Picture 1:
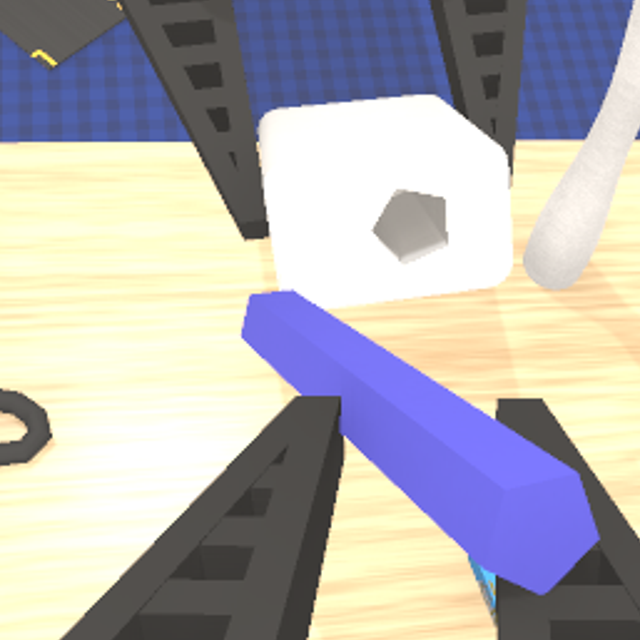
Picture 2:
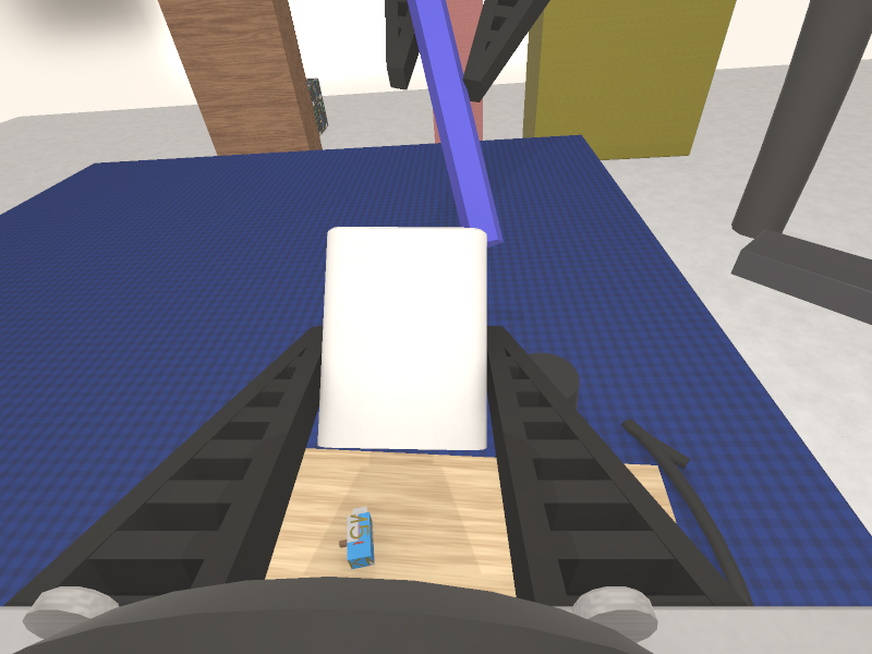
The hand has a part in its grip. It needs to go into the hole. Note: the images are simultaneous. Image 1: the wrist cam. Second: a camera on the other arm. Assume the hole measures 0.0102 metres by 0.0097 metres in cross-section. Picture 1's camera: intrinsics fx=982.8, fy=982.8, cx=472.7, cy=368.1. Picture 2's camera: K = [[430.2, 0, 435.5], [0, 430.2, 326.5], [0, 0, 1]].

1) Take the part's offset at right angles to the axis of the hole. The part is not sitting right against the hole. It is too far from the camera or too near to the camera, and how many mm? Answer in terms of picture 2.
Too far from the camera, by 9.2 mm.

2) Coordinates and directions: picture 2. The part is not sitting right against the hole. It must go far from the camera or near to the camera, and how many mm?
Near to the camera, by 9.2 mm.

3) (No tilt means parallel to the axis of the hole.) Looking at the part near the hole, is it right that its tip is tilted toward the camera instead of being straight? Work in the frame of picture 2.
No

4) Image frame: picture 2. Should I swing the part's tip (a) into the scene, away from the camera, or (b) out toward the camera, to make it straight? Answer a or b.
b

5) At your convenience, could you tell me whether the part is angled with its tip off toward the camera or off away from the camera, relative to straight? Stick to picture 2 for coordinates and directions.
Away

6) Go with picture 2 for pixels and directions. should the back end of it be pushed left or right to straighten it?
right

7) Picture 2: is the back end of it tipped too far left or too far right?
left

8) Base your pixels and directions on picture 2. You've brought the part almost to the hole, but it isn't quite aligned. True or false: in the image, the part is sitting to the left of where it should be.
False

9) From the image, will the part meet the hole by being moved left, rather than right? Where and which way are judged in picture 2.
Yes
